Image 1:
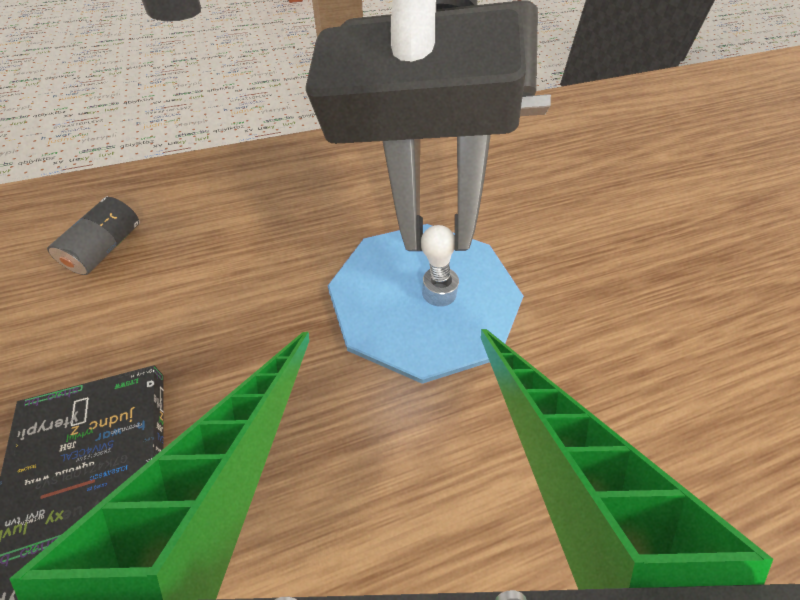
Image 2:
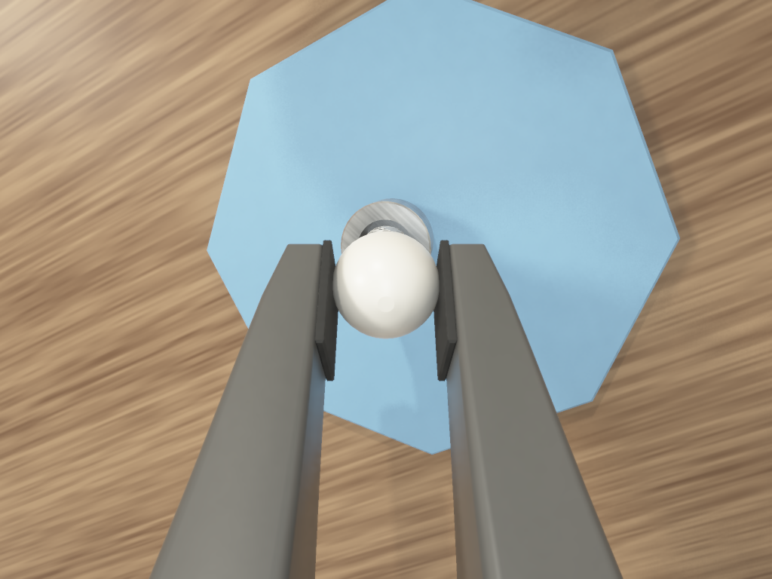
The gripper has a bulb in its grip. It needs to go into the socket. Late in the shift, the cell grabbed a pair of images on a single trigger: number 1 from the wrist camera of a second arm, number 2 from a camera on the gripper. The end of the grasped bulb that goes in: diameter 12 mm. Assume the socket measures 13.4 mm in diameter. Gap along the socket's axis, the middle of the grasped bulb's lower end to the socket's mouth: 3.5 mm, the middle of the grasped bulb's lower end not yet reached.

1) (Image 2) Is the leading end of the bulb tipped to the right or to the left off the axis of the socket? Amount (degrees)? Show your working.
Leading end at (386, 250)
30 mm back along its center line: (386, 295)
If it were straight, that would be at (361, 277)
The difference has a component of 24.2 px to the right
At about 5.74 px/mm, that's 24.2 / 5.74 = 4.2 mm
Its tail end leans asin(4.2 / 30) = 8° that way, so its leading end points to the left
Answer: Left, 8 degrees
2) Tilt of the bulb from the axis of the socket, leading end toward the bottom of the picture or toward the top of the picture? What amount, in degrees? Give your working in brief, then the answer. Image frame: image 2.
Leading end at (386, 250)
30 mm back along its center line: (386, 295)
If it were straight, that would be at (361, 277)
The difference has a component of 17.3 px toward the bottom of the picture
At about 5.65 px/mm, that's 17.3 / 5.65 = 3.1 mm
Its tail end leans asin(3.1 / 30) = 6° that way, so its leading end points toward the top of the picture
Answer: Up, 6 degrees
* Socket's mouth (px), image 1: (441, 279)
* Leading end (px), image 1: (440, 275)
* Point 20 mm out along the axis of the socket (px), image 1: (444, 256)
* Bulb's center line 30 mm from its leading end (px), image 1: (437, 235)
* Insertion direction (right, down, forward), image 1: [-0.02, 0.61, 0.79]
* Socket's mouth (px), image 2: (385, 247)
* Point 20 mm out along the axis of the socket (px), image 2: (370, 263)
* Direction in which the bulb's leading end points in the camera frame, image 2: [0.00, -0.34, 0.94]
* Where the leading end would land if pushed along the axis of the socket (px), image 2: (388, 247)
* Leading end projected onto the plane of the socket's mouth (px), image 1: (439, 279)
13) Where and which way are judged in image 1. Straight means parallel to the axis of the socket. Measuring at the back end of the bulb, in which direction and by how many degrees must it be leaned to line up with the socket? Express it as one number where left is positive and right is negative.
-8°
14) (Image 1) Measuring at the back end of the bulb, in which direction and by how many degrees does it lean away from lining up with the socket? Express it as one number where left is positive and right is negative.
+8°
